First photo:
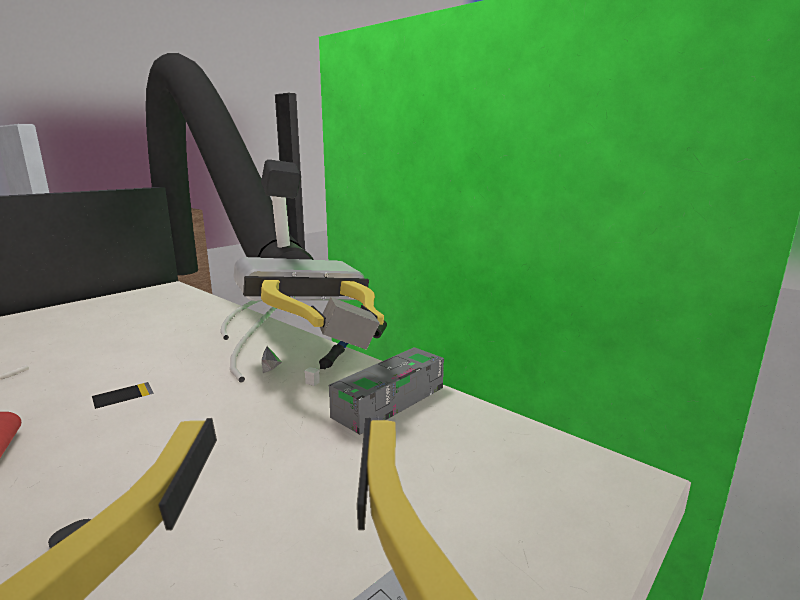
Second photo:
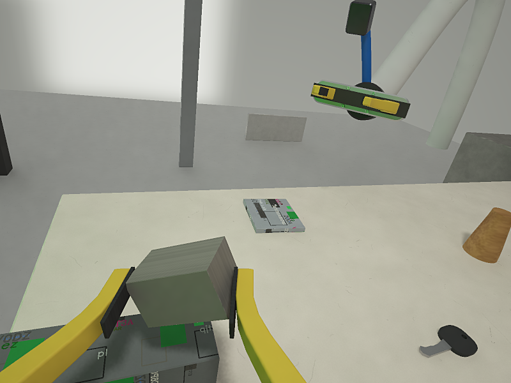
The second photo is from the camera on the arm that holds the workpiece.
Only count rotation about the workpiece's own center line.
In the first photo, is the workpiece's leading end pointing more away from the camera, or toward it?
Toward
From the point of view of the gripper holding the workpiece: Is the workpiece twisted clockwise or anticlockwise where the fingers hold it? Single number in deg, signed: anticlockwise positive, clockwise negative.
18
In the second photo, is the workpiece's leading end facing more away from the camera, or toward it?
Away
